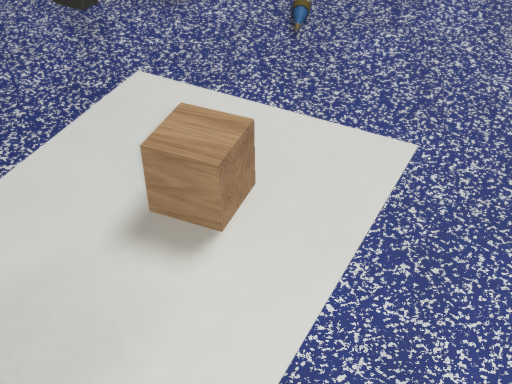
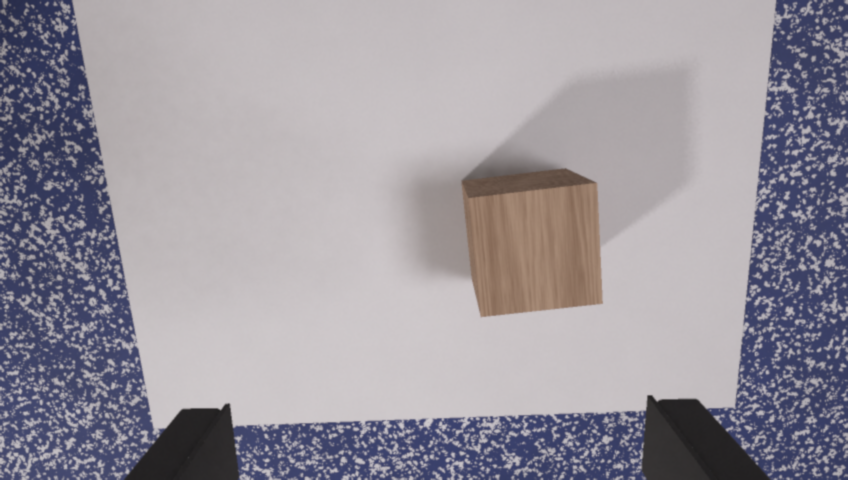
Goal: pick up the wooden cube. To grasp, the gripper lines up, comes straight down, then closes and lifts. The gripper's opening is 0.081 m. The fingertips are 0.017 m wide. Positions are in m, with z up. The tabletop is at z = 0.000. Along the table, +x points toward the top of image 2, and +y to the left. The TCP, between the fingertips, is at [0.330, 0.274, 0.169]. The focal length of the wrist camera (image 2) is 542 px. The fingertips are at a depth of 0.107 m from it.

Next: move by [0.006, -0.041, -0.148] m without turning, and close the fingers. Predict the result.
It's held firmly, and lifts cleanly.

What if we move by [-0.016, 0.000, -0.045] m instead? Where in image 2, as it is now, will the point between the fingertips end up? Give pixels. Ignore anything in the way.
[435, 392]

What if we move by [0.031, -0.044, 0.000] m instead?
[679, 287]

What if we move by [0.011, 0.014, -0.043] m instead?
[384, 307]
